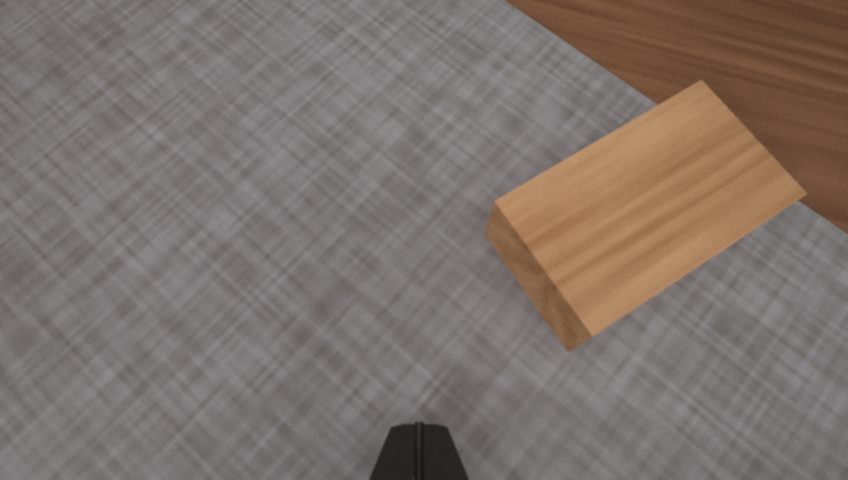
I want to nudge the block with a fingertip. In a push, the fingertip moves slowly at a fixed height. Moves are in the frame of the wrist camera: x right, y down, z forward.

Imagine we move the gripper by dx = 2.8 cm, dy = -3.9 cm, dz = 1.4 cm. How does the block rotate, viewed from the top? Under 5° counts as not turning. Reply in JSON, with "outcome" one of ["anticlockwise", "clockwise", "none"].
{"outcome": "clockwise"}

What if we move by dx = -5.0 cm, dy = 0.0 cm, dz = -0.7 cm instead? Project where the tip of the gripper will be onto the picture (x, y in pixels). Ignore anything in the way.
(161, 446)

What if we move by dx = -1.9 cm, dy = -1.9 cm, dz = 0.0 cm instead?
(328, 340)
